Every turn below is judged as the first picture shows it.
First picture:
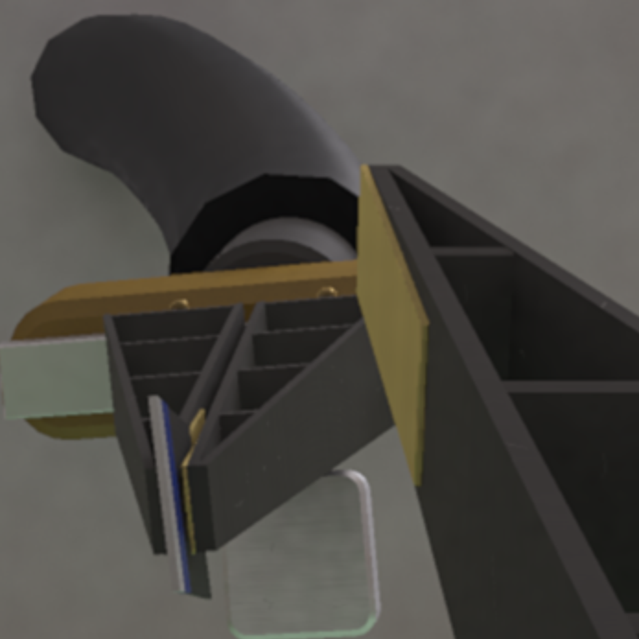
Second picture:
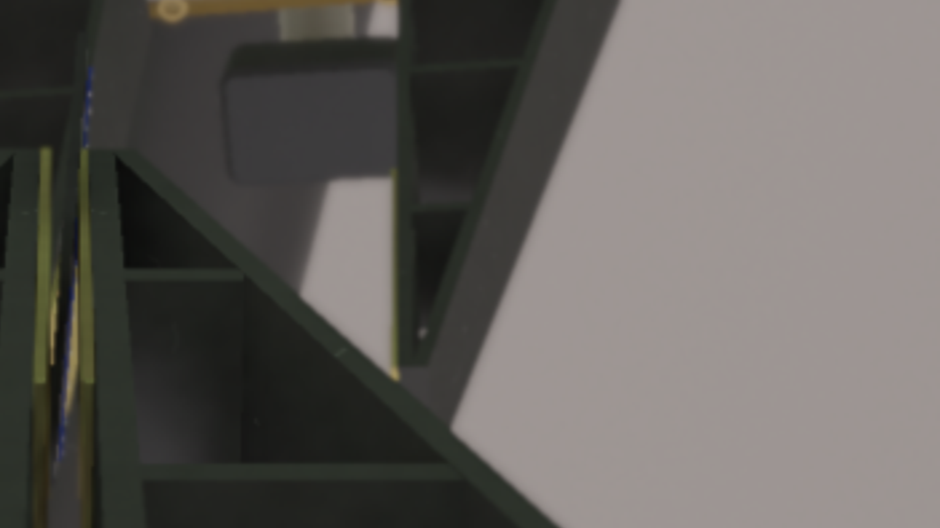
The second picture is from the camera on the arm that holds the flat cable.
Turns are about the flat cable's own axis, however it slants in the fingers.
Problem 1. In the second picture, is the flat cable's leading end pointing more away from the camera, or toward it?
Away

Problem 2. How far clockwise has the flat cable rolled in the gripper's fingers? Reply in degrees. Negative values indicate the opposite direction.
-4

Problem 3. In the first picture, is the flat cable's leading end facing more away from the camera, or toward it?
Toward

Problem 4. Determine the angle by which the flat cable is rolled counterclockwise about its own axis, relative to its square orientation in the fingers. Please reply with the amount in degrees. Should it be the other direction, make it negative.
4
